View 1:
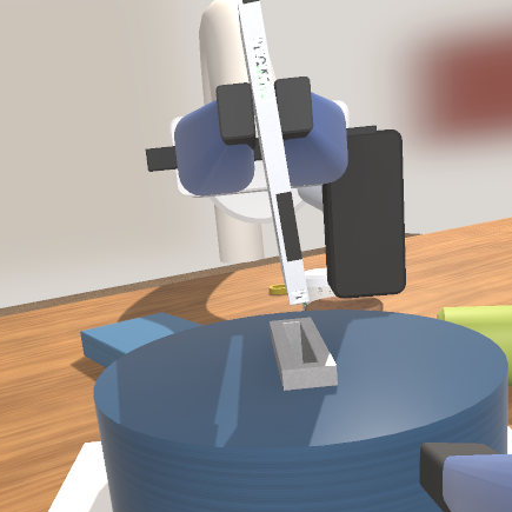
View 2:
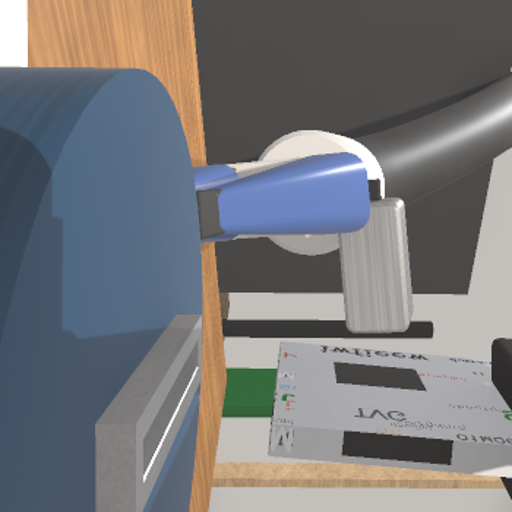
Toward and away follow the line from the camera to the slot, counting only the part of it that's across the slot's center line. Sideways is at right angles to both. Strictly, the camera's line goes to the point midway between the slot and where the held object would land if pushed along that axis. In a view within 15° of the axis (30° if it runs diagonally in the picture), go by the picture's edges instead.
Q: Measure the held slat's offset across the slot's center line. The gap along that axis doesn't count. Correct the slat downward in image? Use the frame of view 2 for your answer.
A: Yes
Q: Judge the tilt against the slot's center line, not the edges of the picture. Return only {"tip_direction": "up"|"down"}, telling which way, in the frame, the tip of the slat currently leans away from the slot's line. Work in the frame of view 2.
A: {"tip_direction": "up"}
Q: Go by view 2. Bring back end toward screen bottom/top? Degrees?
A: Toward screen top, 4°
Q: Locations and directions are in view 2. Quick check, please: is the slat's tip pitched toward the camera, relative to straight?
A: Yes
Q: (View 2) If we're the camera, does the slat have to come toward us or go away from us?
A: toward us
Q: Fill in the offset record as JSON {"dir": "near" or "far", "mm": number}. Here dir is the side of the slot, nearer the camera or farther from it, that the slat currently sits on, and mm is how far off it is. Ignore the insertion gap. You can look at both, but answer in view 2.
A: {"dir": "far", "mm": 3.8}
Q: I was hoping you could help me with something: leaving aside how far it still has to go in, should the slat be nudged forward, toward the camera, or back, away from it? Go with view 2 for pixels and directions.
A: forward
